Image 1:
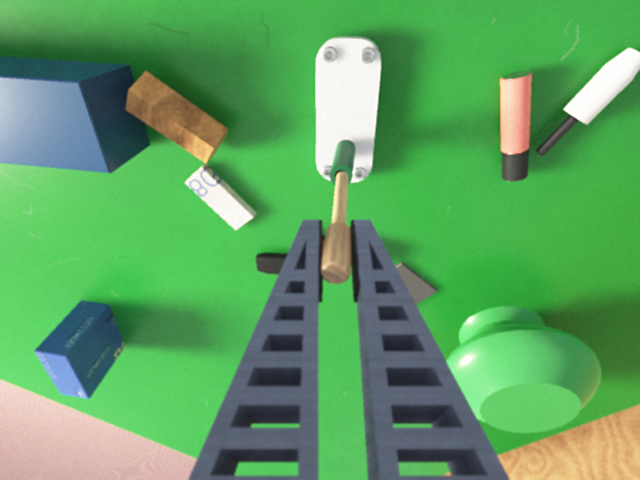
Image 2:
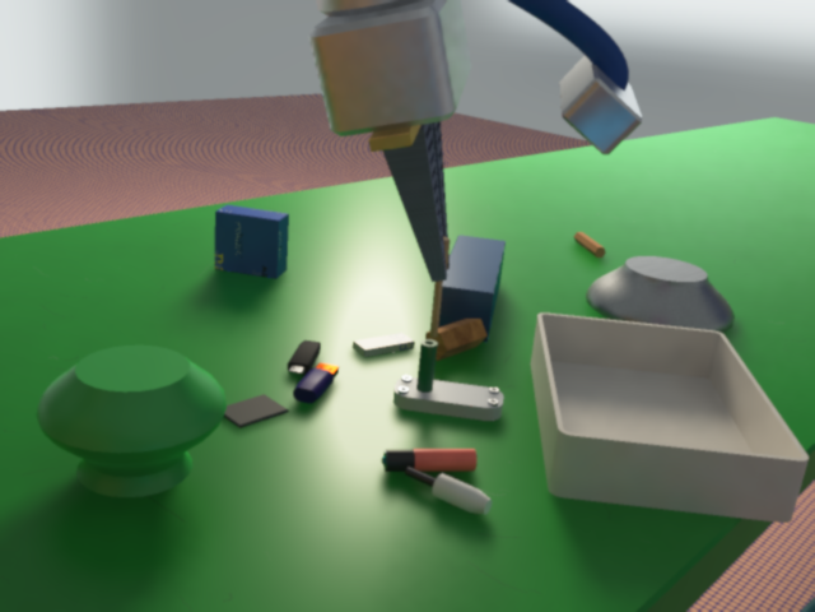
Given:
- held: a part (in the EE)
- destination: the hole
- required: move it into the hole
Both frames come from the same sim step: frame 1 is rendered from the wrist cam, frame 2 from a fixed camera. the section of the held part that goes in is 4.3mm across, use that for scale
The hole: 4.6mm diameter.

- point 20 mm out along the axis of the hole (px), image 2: (432, 308)
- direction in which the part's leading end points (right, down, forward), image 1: [0.08, -0.58, 0.81]
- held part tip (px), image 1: (342, 176)
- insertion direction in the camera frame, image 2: [-0.08, 0.94, 0.34]

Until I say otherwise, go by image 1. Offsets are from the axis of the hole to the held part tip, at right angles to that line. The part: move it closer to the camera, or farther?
Farther
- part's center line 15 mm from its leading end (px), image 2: (436, 310)
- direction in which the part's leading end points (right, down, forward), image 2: [-0.08, 0.92, 0.38]
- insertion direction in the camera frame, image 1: [0.12, -0.58, 0.81]

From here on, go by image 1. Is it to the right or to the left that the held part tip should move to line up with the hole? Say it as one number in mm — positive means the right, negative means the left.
-1

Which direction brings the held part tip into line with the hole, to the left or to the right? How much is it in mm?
1 mm left
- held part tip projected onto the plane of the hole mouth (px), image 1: (343, 171)

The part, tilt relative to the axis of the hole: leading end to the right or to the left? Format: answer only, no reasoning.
left

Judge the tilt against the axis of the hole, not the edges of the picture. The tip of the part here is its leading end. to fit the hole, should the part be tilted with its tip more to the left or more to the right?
right
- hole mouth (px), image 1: (341, 175)
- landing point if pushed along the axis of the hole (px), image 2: (432, 343)
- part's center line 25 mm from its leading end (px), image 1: (340, 211)
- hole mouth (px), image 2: (429, 342)
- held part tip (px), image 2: (433, 335)
